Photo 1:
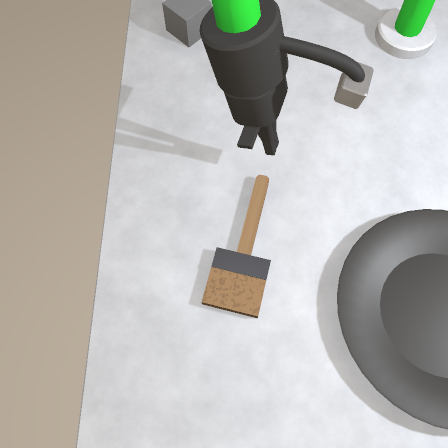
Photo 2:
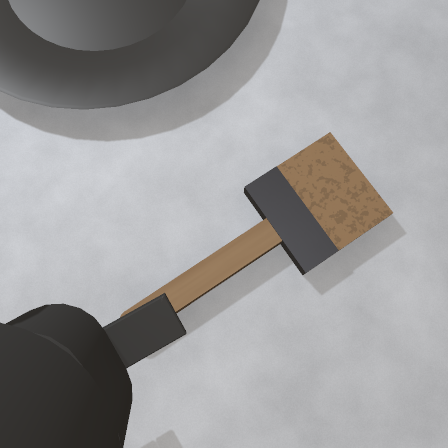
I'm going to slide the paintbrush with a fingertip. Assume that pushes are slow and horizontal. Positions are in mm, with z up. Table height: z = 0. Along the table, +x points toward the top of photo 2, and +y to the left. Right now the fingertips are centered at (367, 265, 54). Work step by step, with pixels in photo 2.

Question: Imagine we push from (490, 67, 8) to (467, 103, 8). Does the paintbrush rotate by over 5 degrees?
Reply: Center of mass: (278, 227)
Path: (398, 154) to (347, 186)
Looking along the push, its line passes 2 mm left of the center of mass.
That leaves almost no lever to turn it.
Answer: No
